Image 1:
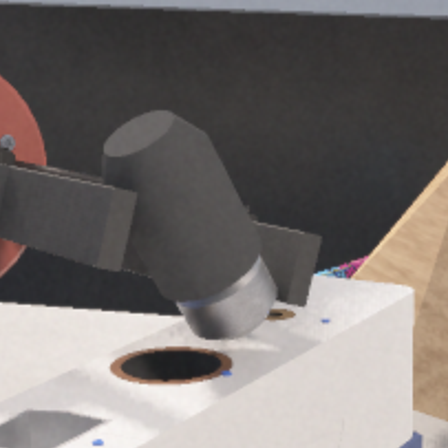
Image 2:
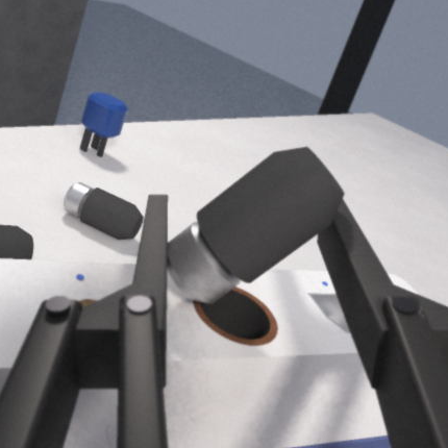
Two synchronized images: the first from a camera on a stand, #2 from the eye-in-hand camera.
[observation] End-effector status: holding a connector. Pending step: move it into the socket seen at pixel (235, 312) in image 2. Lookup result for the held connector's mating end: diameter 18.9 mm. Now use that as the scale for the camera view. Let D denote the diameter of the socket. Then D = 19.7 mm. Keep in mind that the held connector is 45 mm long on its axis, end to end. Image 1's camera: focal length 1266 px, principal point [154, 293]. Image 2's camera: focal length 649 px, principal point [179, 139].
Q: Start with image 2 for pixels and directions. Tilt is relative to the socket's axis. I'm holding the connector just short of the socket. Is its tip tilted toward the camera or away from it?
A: Toward the camera.
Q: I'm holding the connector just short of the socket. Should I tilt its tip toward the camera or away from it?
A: Away from the camera.
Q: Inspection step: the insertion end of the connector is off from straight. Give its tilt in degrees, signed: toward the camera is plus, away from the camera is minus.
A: 11°
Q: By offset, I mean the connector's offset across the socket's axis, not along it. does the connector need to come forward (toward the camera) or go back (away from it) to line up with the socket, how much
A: back, 6 mm
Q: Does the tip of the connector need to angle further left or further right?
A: Further right
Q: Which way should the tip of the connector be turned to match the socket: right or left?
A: Right
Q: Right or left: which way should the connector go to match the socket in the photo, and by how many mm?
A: Right, 16 mm
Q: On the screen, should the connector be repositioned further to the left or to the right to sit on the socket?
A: It should be repositioned further to the right.
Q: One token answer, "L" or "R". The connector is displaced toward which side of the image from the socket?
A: L
